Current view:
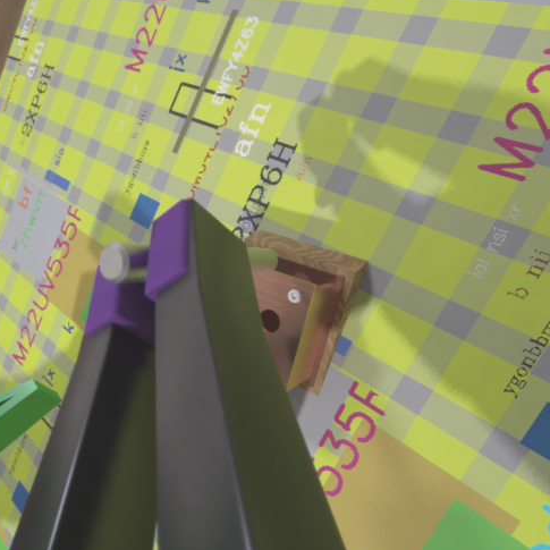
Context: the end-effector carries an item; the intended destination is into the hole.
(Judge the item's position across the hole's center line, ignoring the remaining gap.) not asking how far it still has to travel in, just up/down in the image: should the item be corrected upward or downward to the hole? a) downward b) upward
a
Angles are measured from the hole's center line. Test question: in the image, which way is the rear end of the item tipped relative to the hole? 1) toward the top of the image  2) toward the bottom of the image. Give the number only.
1
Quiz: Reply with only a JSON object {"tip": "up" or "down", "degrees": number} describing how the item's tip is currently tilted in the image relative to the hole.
{"tip": "down", "degrees": 2}
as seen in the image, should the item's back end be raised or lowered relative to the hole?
it should be lowered.
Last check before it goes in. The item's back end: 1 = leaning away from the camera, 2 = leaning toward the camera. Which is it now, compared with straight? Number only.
2
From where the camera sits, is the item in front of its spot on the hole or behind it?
in front
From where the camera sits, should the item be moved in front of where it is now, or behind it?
behind
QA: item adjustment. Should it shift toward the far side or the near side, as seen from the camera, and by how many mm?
Far side, 8.4 mm
